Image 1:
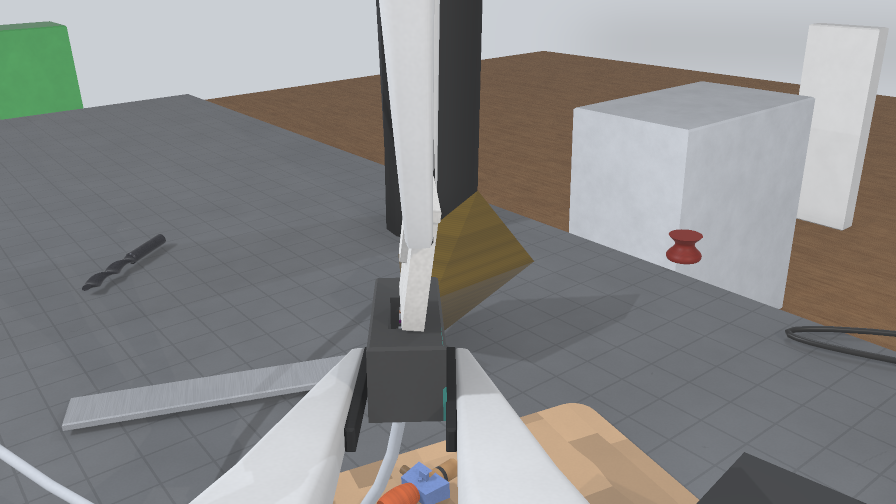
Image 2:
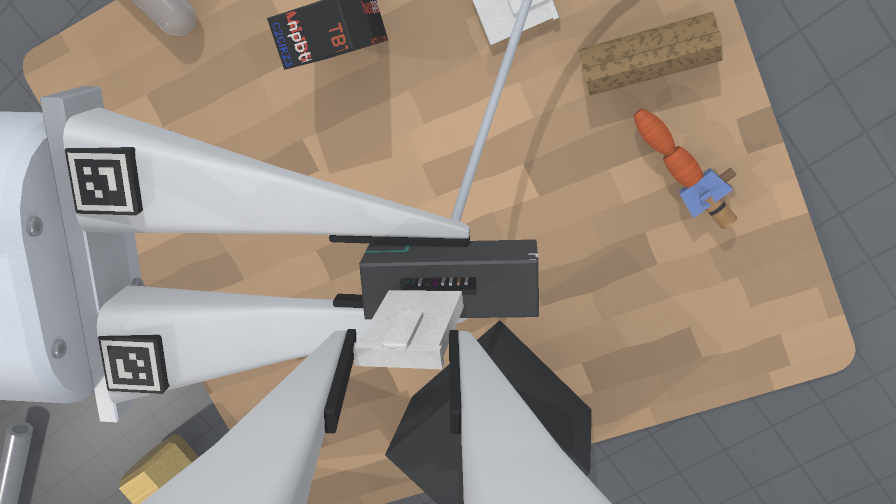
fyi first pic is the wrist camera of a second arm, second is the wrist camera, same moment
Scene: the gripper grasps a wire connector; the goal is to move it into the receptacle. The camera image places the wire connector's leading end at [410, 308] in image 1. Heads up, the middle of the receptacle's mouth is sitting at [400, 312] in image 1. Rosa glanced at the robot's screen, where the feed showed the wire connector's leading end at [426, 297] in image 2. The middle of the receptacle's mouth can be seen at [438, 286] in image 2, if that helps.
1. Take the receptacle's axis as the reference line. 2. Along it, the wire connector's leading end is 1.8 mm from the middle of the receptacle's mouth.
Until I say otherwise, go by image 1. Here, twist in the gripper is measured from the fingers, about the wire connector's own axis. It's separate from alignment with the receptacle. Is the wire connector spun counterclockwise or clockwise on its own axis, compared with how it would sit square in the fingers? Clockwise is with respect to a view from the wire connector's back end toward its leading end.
counterclockwise
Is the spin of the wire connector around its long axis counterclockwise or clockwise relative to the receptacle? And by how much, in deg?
counterclockwise, 3°
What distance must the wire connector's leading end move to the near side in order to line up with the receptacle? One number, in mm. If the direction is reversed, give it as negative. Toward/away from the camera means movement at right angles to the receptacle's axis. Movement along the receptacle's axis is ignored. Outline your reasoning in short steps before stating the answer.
Image 1: leading end at [410, 308], receptacle at [400, 312]
Image 2: leading end at [426, 297], receptacle at [438, 286]
Let g be the gap along the axis, d the offset away from image 1's camera, and s the offset to the right in image 1
s ≈ 2.2 mm
In image 1 it looks 0.6 mm out along the axis: 0.94 g + 0.35 d = 0.6
In image 2 it looks -2.3 mm across the axis (right is positive): 0.96 d + 0.27 s = -2.3
Solving: g = 1.8 mm, d = -3.0 mm
Answer: -3.0
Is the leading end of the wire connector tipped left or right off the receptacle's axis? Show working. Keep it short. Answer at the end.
Leading end at [410, 308]
10 mm back along its center line: [415, 267]
If it were straight, that would be at [410, 264]
The difference has a component of 5.7 px right
At about 4.78 px/mm, that's 5.7 / 4.78 = 1.2 mm
Its back end leans asin(1.2 / 10) = 7° that way, so its leading end points left
Answer: left
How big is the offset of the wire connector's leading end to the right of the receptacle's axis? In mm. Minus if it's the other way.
+2.2
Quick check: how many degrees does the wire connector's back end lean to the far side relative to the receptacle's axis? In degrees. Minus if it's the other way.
-9
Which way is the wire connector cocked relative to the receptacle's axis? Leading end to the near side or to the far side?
far side
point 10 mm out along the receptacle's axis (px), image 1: [399, 268]
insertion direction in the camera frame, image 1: [0.00, 0.96, 0.28]
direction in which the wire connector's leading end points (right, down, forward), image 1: [-0.13, 0.90, 0.42]
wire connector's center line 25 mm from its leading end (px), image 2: [398, 354]
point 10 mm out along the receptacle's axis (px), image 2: [434, 302]
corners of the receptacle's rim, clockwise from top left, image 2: [399, 278], [476, 276], [476, 294], [400, 296]
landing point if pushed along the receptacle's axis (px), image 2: [427, 295]
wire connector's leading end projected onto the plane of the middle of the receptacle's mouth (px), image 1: [410, 316]
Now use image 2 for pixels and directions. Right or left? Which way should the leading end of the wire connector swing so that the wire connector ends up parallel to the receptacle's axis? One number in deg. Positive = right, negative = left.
-7
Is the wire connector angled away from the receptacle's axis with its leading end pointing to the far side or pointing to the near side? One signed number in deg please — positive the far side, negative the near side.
-9
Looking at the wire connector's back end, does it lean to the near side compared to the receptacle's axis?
no
